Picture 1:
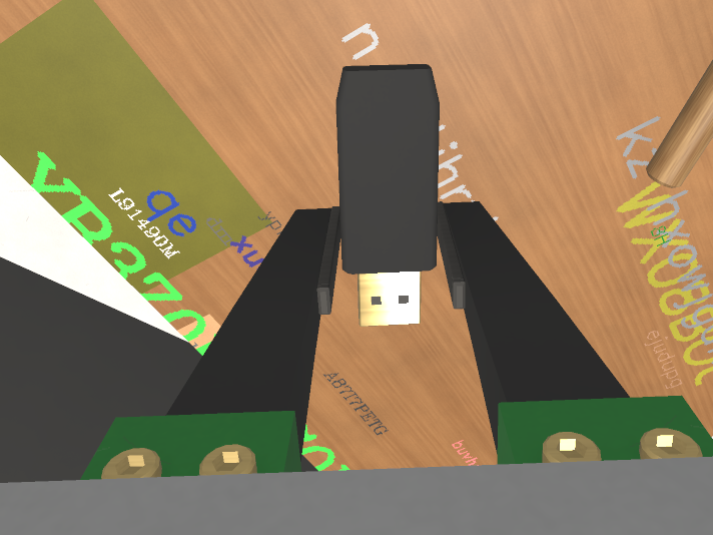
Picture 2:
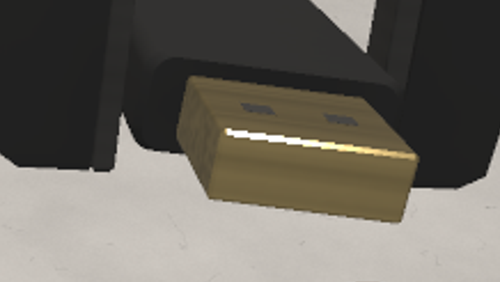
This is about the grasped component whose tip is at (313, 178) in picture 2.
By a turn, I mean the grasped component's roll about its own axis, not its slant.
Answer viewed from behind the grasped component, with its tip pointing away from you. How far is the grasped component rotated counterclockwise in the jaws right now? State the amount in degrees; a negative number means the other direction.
4
